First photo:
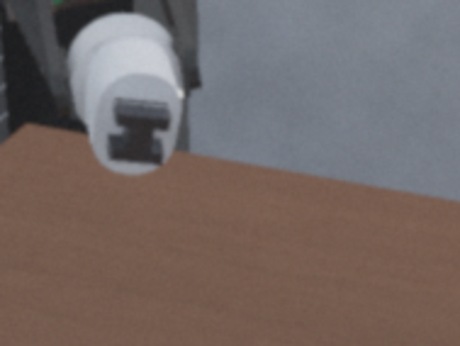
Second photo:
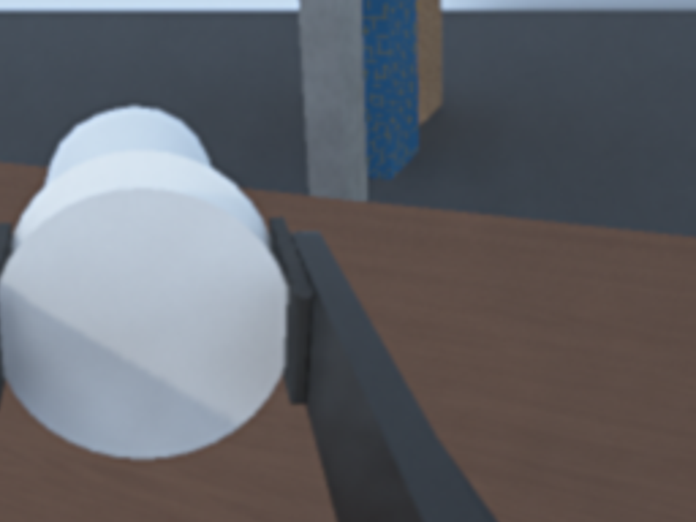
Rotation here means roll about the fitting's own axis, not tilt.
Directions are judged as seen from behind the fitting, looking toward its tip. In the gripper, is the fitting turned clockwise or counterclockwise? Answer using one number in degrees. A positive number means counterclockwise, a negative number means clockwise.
18
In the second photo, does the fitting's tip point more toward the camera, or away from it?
Away
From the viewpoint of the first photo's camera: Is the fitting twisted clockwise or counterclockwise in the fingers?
Clockwise
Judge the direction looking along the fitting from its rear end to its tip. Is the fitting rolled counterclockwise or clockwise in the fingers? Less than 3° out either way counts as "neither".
Counterclockwise
